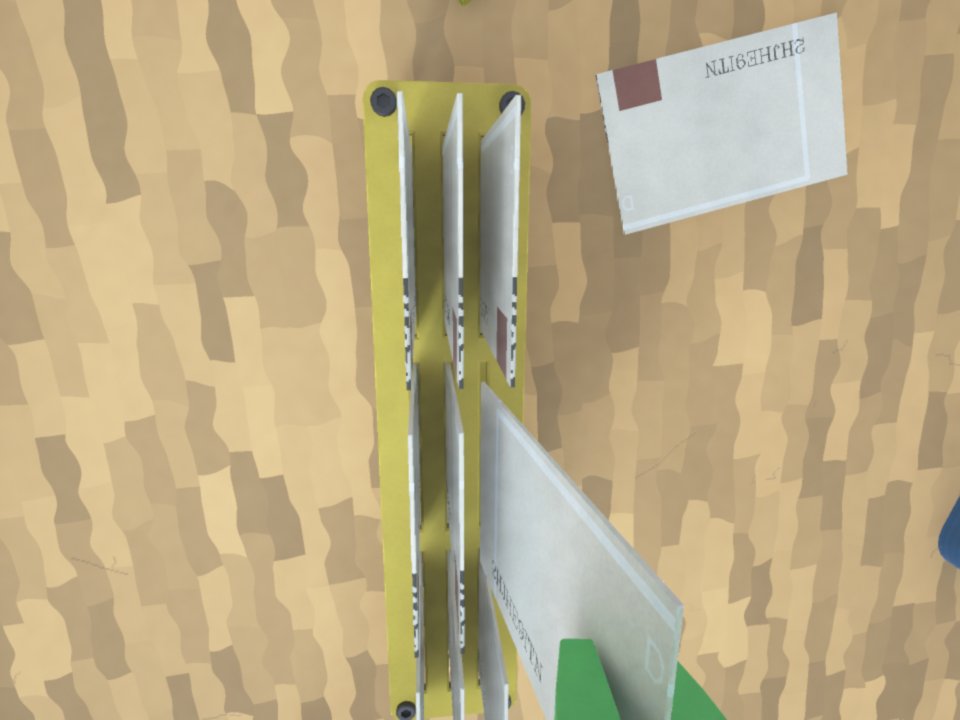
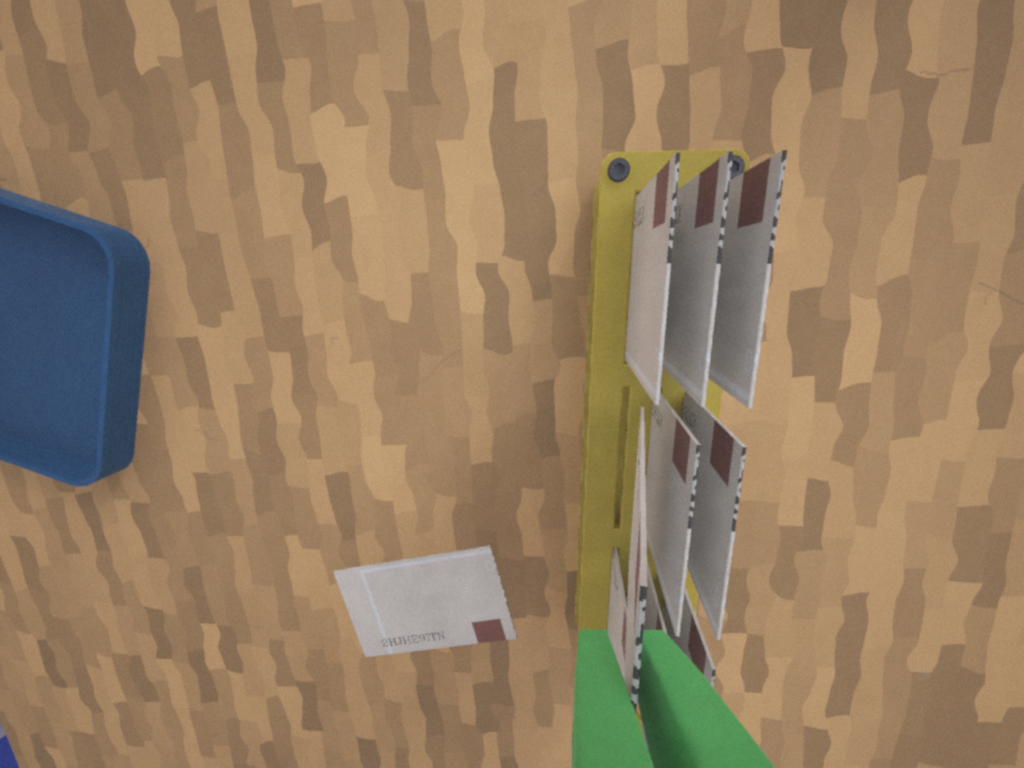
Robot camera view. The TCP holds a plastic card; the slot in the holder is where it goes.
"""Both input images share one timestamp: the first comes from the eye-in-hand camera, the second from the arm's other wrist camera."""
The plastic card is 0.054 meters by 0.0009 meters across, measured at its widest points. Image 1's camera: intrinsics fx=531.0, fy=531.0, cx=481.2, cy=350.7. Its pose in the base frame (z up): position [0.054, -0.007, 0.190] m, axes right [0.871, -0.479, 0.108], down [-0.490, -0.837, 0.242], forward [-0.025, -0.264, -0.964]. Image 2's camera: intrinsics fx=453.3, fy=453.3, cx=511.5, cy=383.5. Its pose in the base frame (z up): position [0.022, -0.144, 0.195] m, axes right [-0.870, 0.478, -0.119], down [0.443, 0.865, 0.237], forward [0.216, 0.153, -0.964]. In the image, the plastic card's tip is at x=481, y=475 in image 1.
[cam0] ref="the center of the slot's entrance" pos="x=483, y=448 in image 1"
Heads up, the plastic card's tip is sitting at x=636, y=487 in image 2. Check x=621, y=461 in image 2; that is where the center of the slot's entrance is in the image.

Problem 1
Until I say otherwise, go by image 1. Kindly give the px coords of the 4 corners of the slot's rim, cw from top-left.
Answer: x=480, y=363, x=487, y=363, x=486, y=526, x=479, y=526

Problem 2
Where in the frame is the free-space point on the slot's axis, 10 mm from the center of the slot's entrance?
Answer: x=486, y=462

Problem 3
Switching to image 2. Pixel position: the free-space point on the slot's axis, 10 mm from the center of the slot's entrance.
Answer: x=625, y=473

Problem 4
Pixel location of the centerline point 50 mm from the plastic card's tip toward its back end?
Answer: x=633, y=587

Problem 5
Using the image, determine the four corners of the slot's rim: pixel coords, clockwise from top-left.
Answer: x=623, y=388, x=629, y=388, x=620, y=529, x=614, y=528

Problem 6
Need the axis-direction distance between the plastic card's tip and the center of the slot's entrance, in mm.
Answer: 19.0 mm

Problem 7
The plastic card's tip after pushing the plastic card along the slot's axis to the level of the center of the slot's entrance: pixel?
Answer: x=628, y=463

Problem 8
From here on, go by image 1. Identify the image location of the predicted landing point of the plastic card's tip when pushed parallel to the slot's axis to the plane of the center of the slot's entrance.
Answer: x=475, y=446

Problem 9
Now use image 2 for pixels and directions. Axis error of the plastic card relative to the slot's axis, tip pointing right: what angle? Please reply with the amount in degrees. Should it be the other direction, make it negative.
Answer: 8

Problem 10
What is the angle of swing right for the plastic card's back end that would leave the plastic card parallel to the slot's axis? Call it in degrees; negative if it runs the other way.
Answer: 8

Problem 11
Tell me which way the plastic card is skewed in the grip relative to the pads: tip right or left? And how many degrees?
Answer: right, 15°

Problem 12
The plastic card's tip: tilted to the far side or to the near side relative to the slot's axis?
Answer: far side

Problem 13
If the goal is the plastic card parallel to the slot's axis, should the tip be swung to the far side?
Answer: no

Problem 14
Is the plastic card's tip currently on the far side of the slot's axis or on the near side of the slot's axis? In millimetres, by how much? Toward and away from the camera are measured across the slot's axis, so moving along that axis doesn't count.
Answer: far side, 1.4 mm

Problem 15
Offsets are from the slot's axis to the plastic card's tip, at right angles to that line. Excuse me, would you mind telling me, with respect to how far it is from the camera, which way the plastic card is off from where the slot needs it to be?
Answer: Too far from the camera

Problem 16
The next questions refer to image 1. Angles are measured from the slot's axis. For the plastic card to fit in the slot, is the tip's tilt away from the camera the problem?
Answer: No

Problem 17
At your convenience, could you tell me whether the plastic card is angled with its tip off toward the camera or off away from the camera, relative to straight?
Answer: Toward
